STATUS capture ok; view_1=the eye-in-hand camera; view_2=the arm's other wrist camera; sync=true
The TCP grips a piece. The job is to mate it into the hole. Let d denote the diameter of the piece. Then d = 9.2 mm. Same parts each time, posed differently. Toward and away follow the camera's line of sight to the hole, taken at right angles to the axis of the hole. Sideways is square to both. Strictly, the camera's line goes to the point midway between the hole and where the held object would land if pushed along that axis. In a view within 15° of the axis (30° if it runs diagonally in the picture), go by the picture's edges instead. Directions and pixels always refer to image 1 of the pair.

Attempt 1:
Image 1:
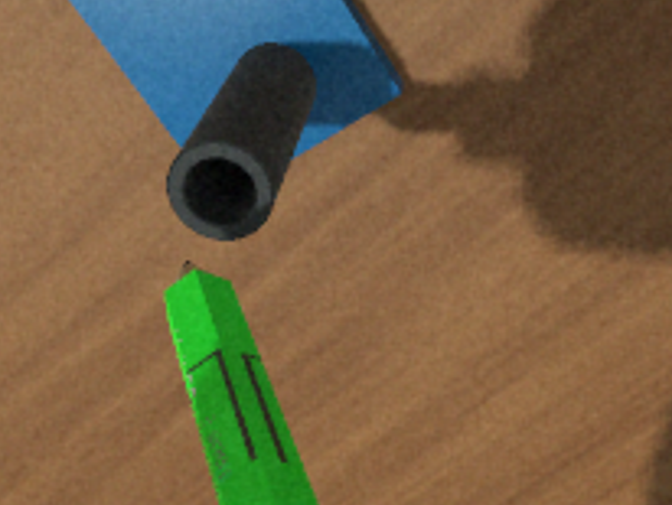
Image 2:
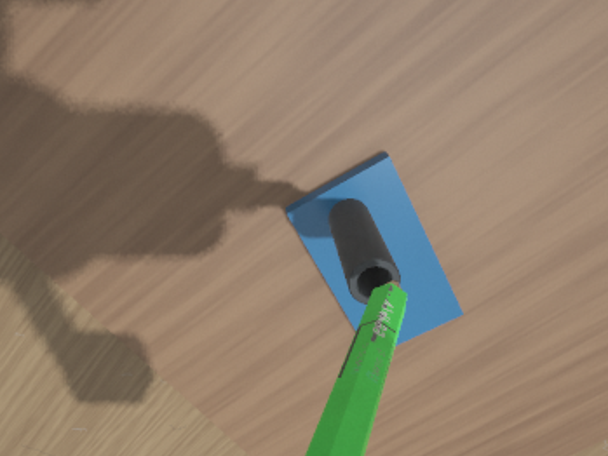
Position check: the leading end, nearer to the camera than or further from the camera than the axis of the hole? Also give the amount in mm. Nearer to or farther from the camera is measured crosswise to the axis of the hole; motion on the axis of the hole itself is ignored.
6 mm further
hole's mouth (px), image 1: (219, 192)
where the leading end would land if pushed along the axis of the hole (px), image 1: (203, 231)
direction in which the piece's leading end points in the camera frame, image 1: [-0.34, -0.50, 0.79]
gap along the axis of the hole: 10 mm

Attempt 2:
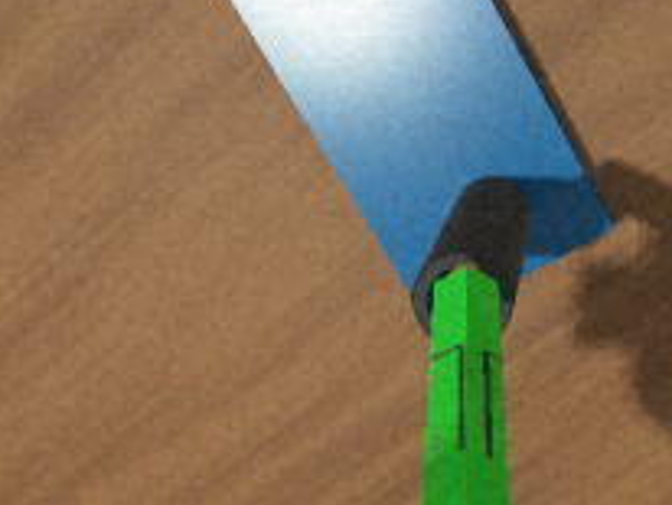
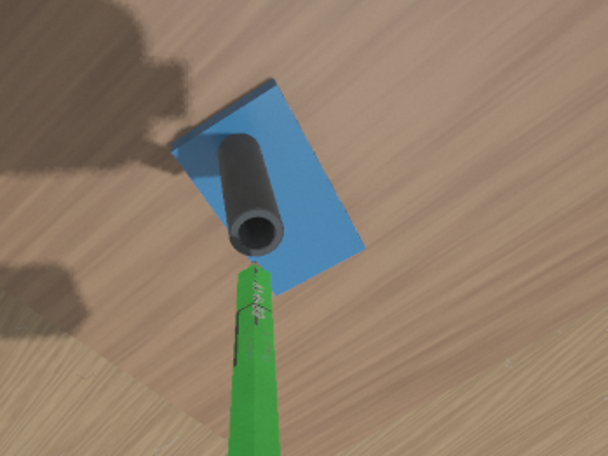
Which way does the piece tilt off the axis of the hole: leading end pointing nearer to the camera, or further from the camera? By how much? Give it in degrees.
6 deg nearer
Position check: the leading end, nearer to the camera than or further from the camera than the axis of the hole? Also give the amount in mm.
7 mm nearer
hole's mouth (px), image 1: (462, 301)
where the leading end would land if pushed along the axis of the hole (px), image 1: (468, 255)
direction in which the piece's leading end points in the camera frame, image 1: [0.00, -0.51, 0.86]
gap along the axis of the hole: 3 mm

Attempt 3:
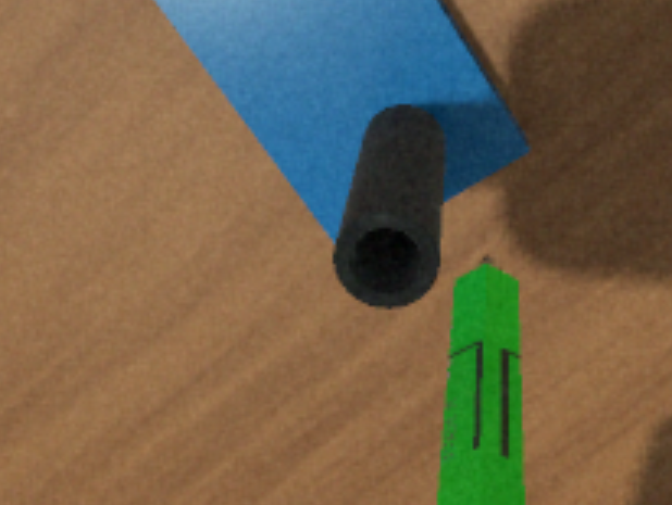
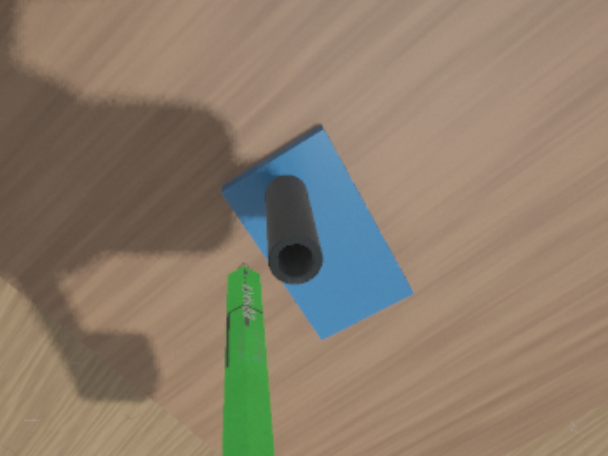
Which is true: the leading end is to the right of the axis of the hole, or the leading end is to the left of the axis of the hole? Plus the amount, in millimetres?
14 mm right
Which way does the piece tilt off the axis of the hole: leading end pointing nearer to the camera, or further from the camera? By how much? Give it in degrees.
2 deg nearer
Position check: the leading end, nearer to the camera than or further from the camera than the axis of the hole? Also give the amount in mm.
2 mm nearer
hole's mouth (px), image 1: (386, 262)
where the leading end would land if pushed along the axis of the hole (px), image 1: (487, 257)
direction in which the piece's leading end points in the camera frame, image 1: [0.03, -0.52, 0.86]
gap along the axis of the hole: 0 mm

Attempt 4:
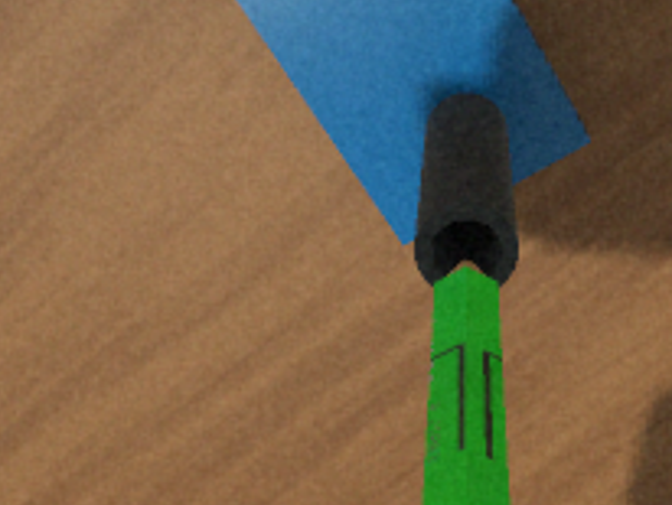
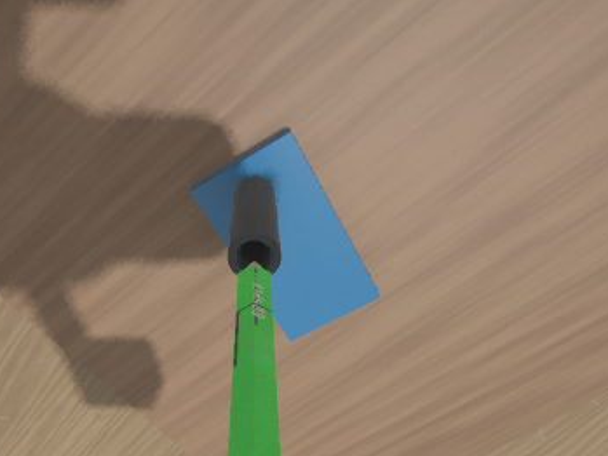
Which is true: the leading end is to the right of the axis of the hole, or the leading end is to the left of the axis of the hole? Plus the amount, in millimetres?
0 mm
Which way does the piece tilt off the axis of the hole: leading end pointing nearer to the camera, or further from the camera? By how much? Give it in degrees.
0 deg
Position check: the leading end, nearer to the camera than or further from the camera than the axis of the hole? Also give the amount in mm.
0 mm
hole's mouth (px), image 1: (466, 252)
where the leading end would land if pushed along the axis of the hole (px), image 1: (466, 252)
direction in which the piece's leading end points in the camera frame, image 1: [0.00, -0.51, 0.86]
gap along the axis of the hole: 3 mm

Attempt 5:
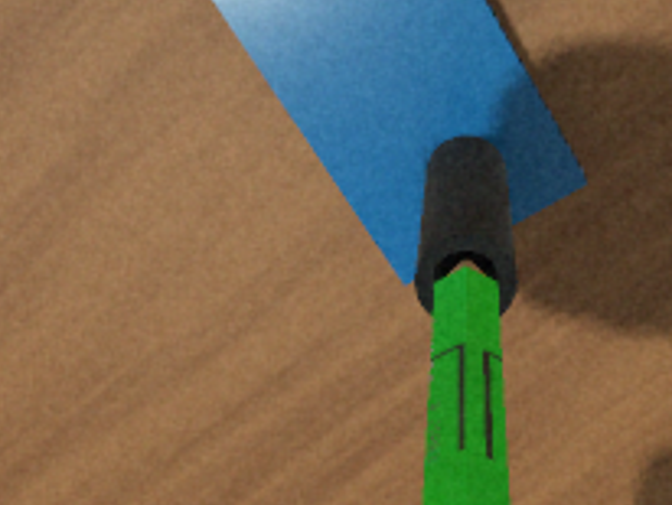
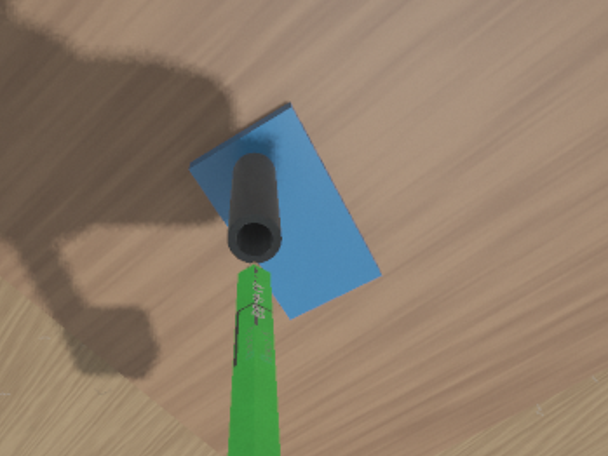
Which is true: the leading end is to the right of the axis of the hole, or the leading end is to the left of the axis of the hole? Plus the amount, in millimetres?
0 mm
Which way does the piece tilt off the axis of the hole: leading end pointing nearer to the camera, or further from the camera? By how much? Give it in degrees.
3 deg nearer
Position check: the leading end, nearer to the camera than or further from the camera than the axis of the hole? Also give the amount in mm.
5 mm nearer
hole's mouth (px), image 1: (466, 283)
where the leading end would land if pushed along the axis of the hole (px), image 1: (466, 252)
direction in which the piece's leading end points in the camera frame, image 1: [0.00, -0.51, 0.86]
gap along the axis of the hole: 4 mm

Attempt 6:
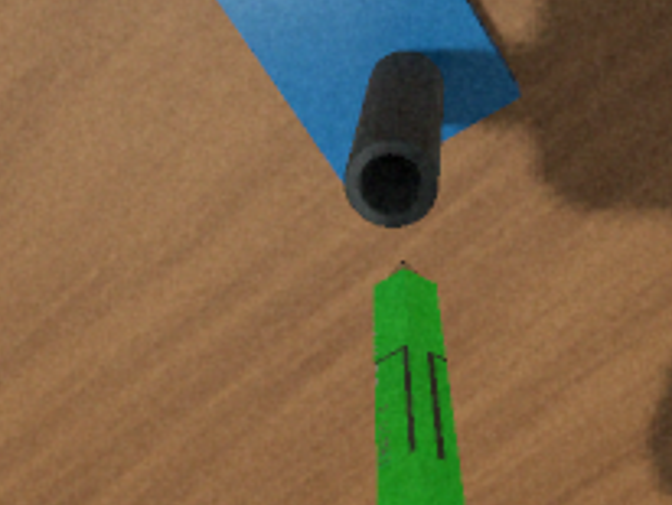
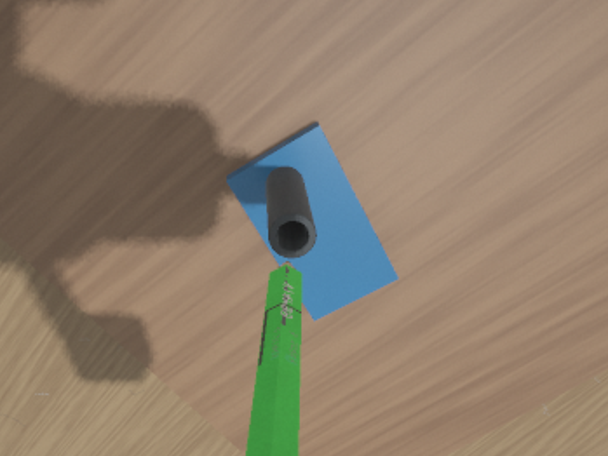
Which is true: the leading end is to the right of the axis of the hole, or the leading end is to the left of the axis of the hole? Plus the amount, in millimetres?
3 mm right
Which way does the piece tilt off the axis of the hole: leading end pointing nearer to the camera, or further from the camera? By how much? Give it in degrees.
1 deg further
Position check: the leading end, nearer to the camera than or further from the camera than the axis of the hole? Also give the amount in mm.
2 mm further
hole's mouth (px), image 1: (391, 184)
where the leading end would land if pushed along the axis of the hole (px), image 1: (410, 199)
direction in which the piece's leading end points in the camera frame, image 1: [-0.08, -0.51, 0.86]
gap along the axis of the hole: 23 mm
